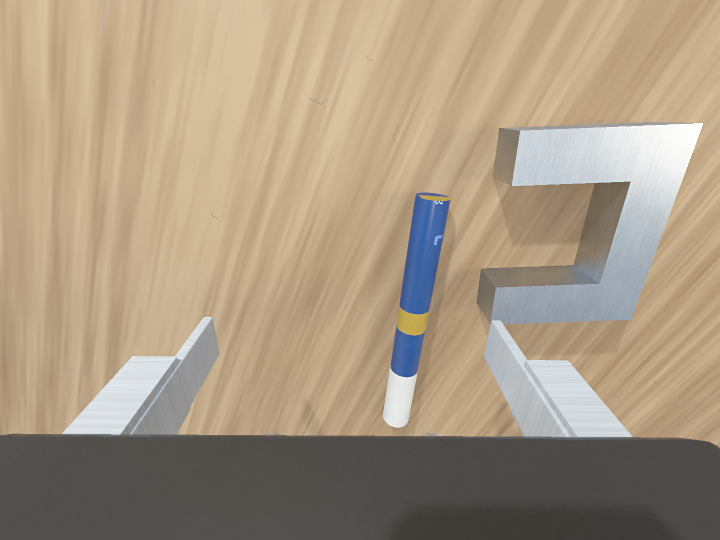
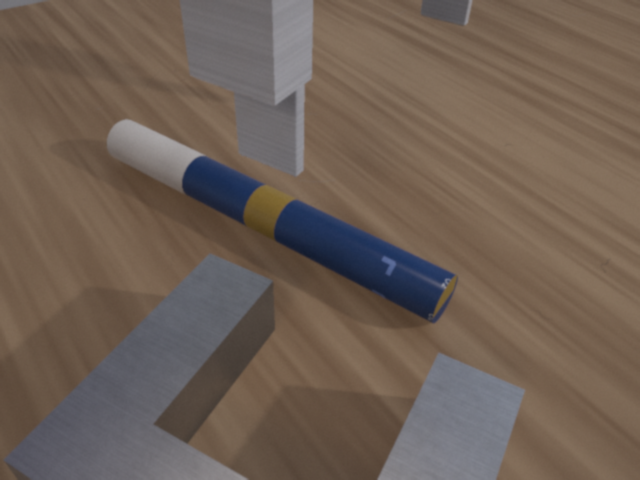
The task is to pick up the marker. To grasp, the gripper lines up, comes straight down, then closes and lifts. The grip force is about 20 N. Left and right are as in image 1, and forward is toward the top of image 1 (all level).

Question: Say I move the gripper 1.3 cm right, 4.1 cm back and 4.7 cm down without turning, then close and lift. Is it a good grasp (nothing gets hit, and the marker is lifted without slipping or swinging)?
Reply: Yes

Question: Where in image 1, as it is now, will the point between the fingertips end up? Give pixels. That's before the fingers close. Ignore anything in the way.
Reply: (377, 344)
